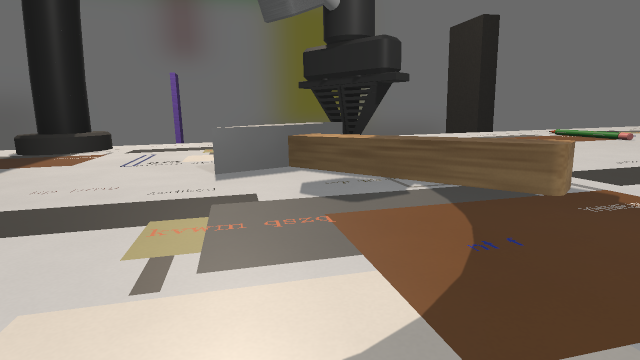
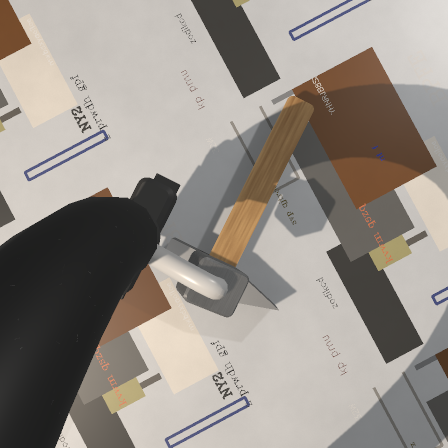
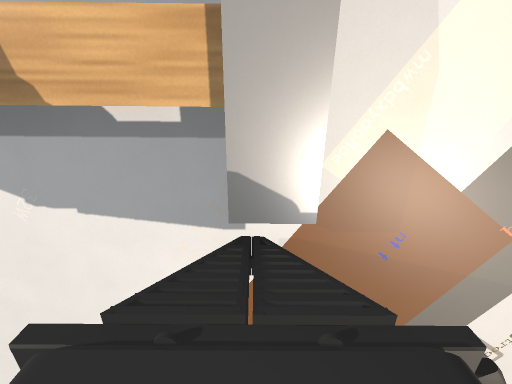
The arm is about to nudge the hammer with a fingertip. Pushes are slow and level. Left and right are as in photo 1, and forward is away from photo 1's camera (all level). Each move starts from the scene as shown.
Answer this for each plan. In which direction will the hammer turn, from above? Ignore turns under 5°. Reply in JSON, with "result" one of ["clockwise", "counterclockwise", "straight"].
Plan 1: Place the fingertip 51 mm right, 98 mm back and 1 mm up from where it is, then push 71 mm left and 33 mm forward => {"result": "clockwise"}
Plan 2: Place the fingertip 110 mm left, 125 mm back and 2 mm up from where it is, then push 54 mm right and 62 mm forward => {"result": "clockwise"}
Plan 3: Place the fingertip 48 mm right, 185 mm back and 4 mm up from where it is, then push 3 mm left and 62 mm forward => {"result": "counterclockwise"}
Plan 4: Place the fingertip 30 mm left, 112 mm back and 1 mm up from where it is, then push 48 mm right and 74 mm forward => {"result": "counterclockwise"}
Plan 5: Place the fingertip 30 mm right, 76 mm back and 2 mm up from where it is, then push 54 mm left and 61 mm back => {"result": "clockwise"}
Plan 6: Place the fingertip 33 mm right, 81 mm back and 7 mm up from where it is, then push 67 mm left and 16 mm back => {"result": "clockwise"}
